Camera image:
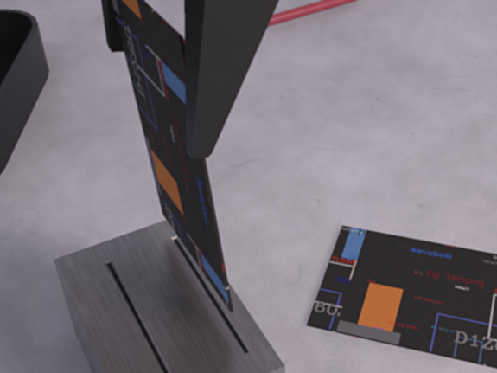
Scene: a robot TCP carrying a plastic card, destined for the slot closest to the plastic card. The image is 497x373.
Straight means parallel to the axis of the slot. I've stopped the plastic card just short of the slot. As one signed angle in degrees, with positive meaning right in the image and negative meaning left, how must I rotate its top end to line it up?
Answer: 4°
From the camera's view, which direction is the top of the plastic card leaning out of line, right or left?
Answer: Left
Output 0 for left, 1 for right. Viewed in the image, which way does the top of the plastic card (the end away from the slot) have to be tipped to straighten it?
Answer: 1
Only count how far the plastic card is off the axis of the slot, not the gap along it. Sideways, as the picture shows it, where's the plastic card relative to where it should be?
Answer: Too far left
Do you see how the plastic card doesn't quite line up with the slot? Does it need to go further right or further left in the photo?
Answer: It needs to go further right.
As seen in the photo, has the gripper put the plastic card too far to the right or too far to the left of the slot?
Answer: It has put it too far to the left.
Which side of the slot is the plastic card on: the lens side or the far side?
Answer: the far side
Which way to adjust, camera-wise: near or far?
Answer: Near.
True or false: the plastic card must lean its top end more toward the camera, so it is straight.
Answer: True
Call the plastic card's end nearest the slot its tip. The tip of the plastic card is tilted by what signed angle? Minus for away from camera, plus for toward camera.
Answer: +3°
